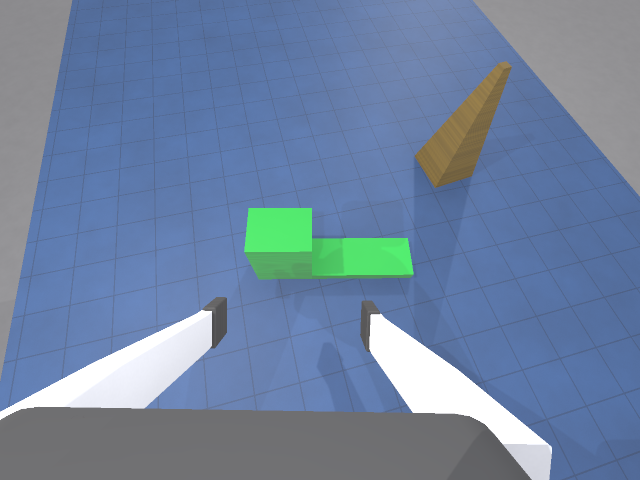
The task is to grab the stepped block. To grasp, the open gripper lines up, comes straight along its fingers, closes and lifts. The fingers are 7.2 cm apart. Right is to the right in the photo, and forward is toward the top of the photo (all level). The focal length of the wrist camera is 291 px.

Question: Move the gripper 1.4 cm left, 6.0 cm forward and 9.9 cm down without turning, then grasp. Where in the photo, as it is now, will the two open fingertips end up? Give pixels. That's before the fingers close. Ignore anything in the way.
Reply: [248, 270] and [325, 272]

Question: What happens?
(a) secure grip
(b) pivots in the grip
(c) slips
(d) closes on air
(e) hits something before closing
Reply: a
